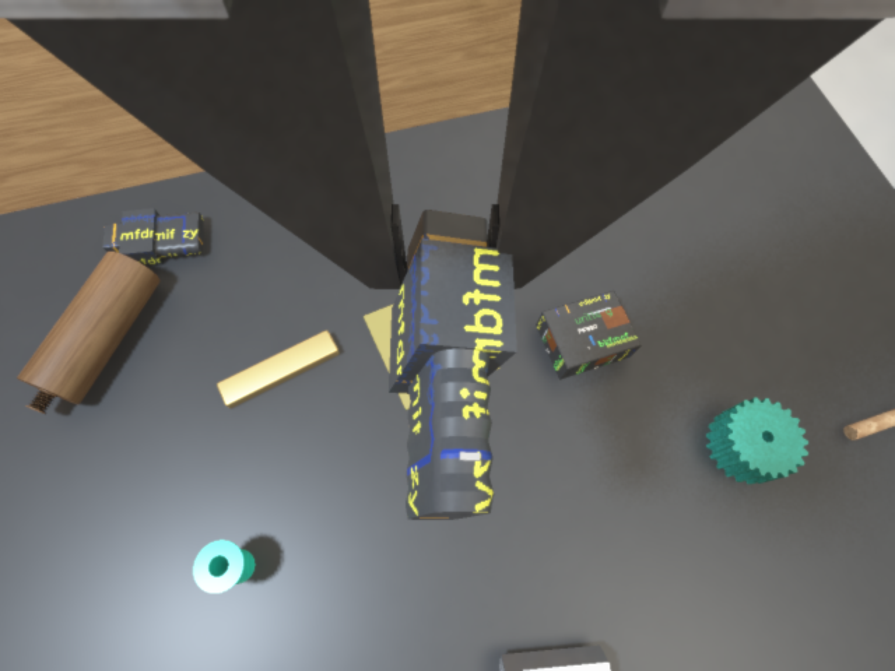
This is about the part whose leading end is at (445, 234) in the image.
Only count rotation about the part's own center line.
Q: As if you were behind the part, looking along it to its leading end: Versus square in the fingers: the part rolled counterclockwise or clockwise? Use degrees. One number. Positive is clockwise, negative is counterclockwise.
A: 14.6
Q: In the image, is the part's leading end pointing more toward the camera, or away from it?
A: Away
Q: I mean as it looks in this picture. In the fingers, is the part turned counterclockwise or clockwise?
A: Clockwise
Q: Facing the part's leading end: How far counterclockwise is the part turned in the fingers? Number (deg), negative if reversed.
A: 14.6
